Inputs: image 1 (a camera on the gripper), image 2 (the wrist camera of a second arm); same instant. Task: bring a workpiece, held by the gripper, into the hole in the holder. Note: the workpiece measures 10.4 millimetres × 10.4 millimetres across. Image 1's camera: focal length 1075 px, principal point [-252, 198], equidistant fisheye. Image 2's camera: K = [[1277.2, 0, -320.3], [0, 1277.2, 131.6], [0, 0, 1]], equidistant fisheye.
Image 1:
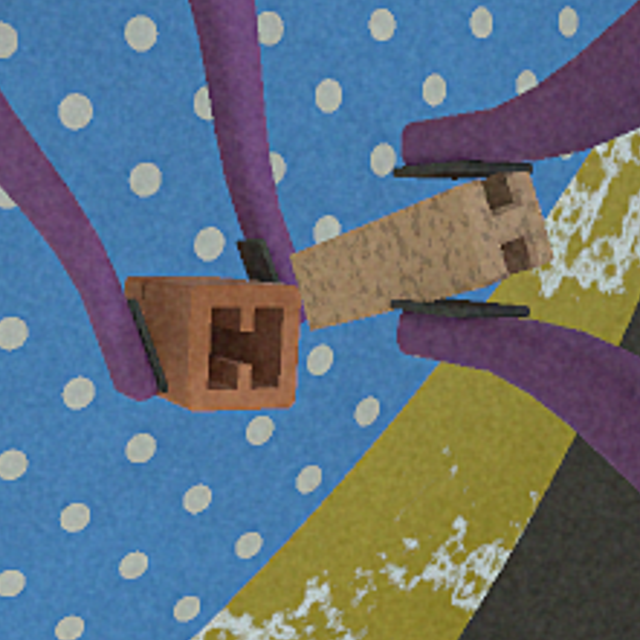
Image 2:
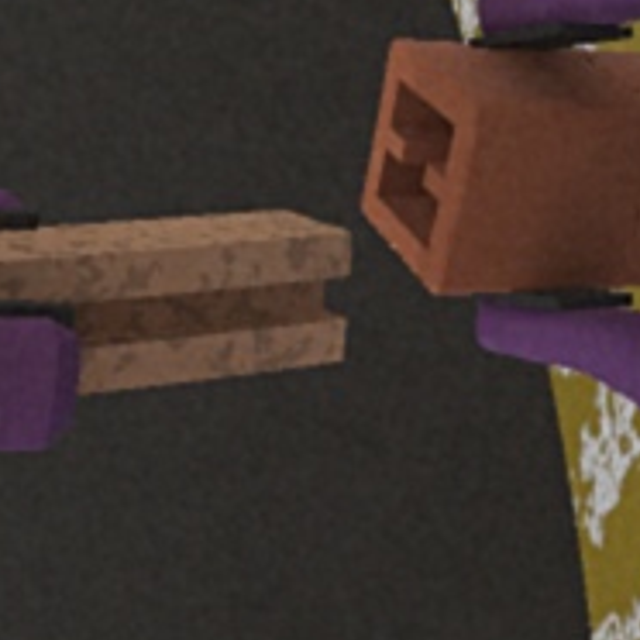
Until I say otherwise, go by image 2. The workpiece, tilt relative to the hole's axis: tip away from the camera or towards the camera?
Away
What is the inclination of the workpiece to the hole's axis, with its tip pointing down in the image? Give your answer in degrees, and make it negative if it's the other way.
-3.9
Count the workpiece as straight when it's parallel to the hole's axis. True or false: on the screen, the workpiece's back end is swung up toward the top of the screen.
False
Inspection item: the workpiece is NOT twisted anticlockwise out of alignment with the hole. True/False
False
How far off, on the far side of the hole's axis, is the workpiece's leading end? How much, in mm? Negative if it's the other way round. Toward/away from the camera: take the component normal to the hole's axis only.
-6.1
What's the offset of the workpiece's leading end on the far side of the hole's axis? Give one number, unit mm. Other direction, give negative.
-6.1
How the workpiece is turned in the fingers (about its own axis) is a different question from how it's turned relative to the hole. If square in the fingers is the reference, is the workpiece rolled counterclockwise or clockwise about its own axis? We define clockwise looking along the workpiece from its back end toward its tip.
Counterclockwise
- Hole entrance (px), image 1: [246, 348]
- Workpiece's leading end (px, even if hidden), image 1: [329, 283]
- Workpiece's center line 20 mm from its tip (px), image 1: [405, 258]
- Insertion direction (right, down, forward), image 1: [0.02, 0.02, 1.00]
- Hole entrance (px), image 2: [413, 162]
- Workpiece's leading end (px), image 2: [318, 282]
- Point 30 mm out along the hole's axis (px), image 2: [102, 158]
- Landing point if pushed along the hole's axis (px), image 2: [444, 280]
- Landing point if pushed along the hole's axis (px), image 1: [288, 279]
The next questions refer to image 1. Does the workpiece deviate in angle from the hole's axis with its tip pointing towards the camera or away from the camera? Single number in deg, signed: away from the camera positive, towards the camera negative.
2.7
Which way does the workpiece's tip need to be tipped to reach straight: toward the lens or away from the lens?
Toward the lens, by 2.7°.
